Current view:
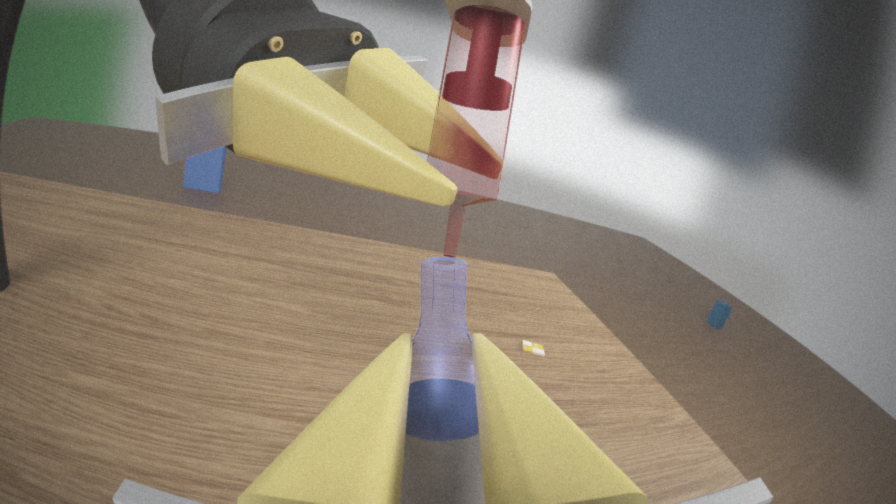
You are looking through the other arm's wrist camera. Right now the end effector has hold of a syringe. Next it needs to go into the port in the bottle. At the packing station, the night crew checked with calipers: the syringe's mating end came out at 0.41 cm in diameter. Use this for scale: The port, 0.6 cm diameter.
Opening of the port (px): (443, 262)
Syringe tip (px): (449, 256)
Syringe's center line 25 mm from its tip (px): (464, 164)
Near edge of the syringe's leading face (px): (449, 257)
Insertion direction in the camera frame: [-0.02, 0.97, 0.23]
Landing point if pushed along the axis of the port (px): (449, 263)
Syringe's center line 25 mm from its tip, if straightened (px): (451, 163)
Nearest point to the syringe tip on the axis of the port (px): (444, 254)
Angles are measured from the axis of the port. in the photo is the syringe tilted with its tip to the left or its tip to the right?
left
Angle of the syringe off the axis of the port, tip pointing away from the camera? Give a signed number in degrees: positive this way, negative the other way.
-4
